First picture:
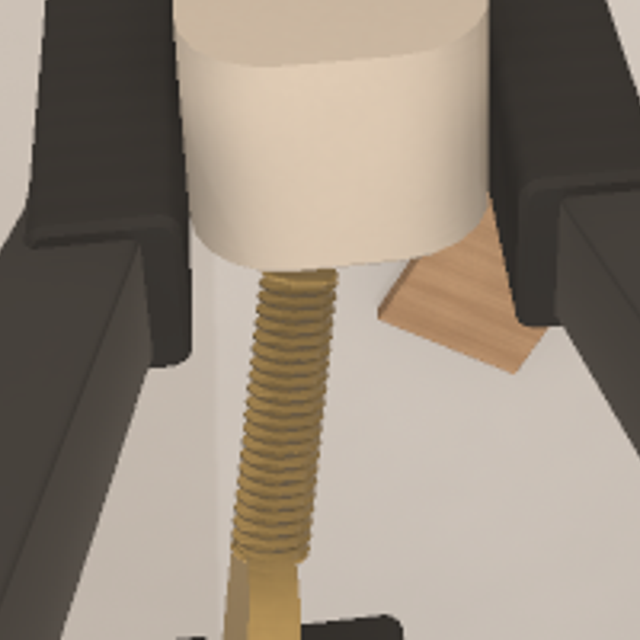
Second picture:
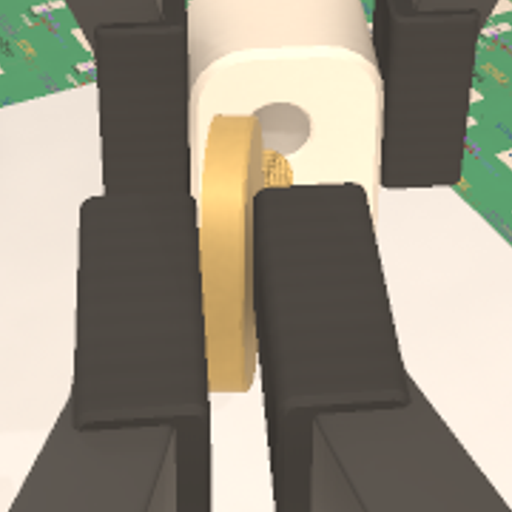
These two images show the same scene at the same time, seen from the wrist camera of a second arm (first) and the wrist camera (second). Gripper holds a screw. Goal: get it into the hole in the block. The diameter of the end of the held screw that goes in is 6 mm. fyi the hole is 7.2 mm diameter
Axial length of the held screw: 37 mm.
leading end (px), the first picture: [299, 268]
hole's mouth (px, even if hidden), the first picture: [322, 179]
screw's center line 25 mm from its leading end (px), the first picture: [262, 613]
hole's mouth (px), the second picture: [278, 132]
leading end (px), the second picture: [265, 175]
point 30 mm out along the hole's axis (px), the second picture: [307, 322]
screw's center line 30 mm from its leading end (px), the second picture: [231, 257]
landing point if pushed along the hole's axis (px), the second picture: [259, 132]
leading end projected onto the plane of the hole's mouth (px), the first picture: [294, 183]
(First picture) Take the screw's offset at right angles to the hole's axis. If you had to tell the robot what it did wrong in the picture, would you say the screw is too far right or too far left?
I'd say it's too far left.
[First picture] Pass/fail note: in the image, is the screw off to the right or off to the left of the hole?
Off to the left
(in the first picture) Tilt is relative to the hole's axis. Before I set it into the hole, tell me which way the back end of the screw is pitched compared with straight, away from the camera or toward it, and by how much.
Toward the camera by 24°
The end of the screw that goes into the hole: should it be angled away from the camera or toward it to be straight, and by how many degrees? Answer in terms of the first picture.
Toward the camera, 24°
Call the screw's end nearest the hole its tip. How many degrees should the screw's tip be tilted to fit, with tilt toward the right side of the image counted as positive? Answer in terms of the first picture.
-9°
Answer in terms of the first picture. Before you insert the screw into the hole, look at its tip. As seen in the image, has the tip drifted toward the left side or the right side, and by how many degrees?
The right side, 9 degrees
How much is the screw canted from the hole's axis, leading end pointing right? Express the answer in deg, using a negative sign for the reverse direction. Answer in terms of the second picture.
7
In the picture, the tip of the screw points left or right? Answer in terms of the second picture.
right
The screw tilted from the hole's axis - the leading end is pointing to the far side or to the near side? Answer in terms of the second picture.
far side
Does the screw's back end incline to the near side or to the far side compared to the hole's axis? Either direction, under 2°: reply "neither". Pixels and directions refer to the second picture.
near side
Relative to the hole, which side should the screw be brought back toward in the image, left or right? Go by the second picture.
Right
